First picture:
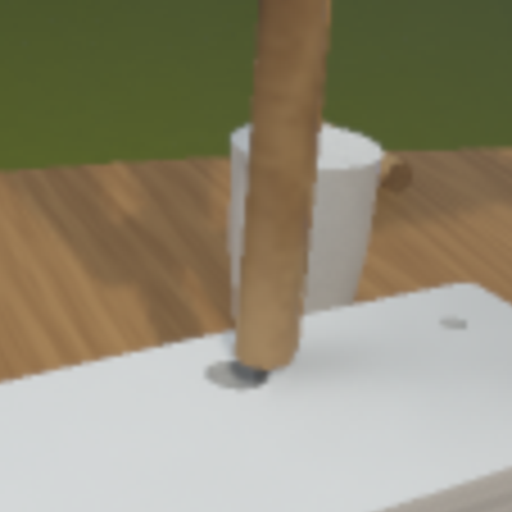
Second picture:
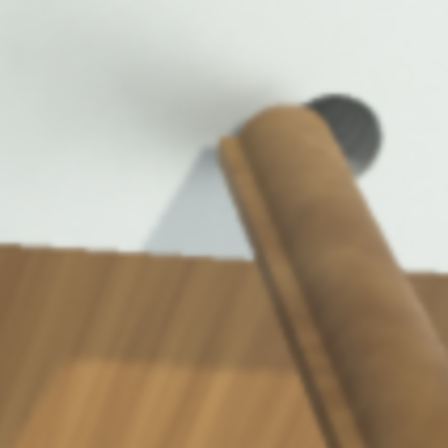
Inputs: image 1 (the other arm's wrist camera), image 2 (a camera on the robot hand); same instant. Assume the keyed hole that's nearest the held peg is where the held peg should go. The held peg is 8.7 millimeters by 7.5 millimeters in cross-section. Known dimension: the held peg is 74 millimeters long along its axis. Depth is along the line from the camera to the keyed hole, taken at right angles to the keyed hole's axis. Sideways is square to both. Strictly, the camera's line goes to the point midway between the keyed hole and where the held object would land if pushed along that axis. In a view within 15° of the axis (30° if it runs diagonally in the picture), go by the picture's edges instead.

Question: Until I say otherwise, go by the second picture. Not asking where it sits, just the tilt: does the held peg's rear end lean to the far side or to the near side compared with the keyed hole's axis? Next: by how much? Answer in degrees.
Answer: 0°
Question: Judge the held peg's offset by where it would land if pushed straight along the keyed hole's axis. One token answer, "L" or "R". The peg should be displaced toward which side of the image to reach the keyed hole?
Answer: R
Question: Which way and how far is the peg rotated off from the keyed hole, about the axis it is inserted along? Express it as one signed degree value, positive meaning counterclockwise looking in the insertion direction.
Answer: +4°
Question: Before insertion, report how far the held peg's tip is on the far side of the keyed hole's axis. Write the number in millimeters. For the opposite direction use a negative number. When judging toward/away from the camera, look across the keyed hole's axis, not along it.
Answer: -2.1
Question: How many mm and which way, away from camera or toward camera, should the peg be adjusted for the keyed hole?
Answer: 2.1 mm away from the camera.
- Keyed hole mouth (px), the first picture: [236, 373]
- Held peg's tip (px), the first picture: [263, 355]
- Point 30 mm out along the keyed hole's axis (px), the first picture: [254, 138]
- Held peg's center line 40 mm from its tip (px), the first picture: [290, 35]
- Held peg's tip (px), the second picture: [283, 149]
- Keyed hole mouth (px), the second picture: [330, 142]
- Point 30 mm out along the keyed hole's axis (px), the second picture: [433, 343]
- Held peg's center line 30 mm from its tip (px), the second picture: [377, 354]
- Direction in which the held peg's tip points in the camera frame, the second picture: [-0.02, -0.42, 0.91]
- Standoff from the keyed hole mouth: 1.7 mm
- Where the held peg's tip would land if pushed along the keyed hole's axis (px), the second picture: [278, 140]
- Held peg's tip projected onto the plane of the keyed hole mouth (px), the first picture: [262, 367]
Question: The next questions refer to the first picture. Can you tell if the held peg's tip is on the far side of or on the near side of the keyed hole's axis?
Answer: Far side
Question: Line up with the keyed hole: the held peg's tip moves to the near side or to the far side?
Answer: Near side
